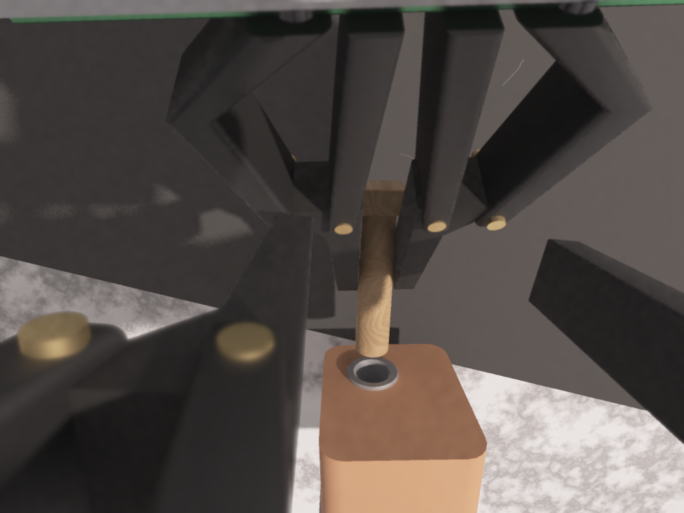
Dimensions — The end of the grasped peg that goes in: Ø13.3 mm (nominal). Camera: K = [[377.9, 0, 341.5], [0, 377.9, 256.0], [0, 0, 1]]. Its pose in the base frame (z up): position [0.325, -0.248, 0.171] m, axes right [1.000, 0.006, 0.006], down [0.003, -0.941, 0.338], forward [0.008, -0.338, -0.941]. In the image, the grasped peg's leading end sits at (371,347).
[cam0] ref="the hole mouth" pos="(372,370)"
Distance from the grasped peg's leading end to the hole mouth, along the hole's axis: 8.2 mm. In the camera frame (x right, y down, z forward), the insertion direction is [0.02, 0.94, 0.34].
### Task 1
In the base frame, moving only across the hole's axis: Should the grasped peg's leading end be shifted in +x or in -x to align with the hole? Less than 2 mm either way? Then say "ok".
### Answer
ok
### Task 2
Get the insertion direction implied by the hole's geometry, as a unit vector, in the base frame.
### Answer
[0.02, -1.00, 0.00]
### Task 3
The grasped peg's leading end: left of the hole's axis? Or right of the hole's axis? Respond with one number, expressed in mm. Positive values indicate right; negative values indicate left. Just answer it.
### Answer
-0.5
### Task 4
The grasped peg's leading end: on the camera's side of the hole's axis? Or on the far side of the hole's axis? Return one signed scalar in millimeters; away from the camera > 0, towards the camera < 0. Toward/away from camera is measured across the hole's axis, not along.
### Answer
4.0
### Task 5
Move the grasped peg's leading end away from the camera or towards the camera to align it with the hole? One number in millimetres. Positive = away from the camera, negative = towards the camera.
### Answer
-4.0
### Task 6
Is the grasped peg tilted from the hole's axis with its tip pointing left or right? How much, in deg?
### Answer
2 degrees left
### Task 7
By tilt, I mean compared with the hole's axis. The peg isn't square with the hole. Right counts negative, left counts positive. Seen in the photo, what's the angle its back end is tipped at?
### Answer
-2°
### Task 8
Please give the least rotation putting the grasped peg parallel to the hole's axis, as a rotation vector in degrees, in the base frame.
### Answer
[-1, 0, 2]
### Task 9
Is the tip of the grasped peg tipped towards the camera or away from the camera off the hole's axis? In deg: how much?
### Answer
1 degree away
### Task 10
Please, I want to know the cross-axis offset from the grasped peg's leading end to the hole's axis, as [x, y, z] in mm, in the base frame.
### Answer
[0.1, 0.0, 4.1]
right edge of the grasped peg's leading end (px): (388,348)
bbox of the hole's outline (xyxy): [355, 360, 389, 381]
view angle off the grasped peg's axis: 56 degrees
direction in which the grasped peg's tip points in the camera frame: [-0.01, 0.94, 0.35]
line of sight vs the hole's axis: 53 degrees
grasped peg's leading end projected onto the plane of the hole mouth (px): (371,364)
